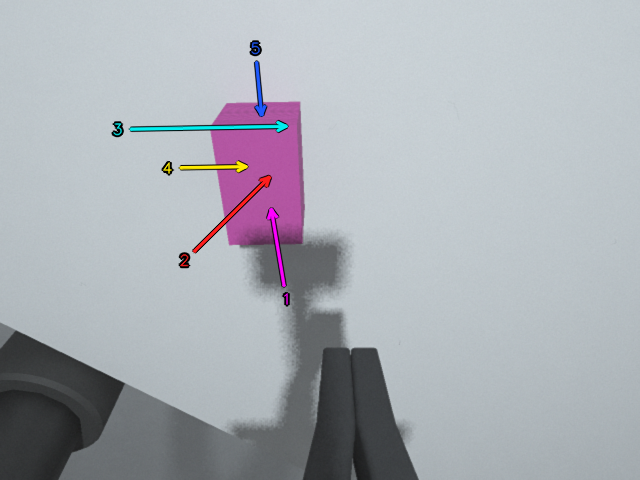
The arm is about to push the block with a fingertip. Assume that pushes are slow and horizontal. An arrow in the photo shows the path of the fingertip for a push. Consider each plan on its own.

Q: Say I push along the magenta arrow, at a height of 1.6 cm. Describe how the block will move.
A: It slides along with almost no turn.

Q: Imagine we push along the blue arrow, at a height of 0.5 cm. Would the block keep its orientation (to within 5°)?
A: Yes

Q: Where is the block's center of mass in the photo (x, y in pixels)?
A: (264, 173)

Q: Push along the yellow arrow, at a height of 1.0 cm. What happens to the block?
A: It slides along with almost no turn.
